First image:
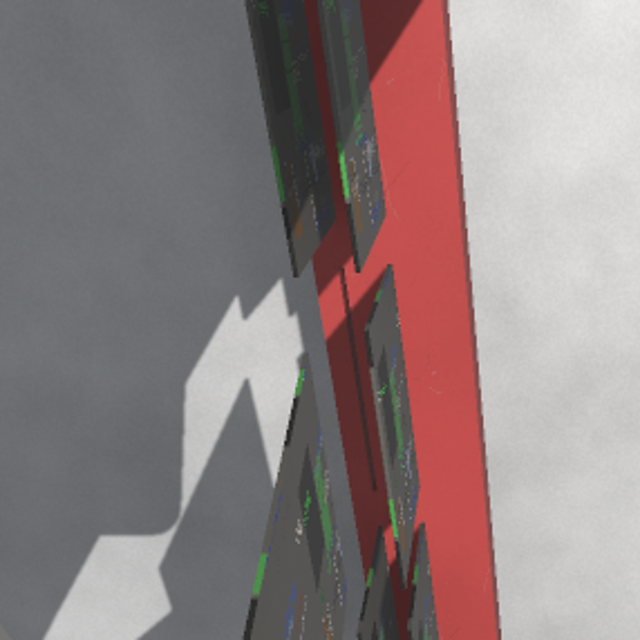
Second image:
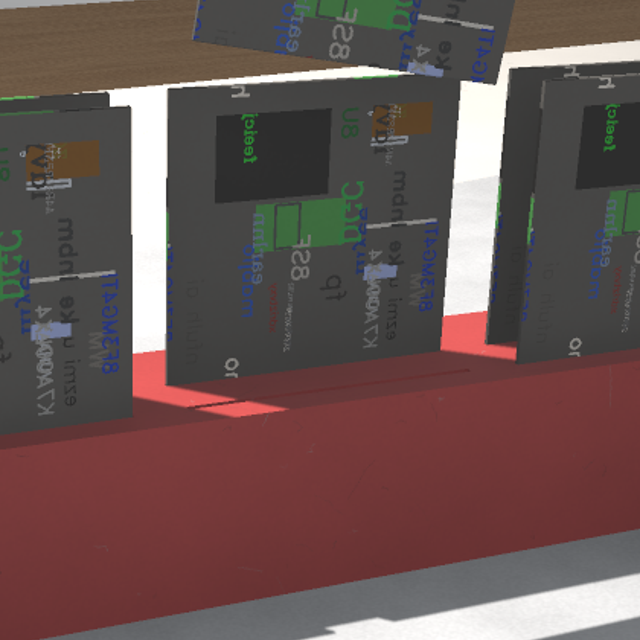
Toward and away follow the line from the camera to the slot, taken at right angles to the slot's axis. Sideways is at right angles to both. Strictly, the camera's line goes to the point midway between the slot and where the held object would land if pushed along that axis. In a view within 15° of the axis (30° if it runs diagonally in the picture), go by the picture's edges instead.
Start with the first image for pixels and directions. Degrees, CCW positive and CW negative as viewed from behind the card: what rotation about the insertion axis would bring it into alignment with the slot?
2.6°
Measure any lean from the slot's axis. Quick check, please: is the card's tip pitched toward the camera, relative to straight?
Yes
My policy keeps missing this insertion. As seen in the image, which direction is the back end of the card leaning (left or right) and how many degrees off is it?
Right, 5.3 degrees
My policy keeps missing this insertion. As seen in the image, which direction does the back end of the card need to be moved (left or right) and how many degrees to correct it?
Left, 5.3 degrees
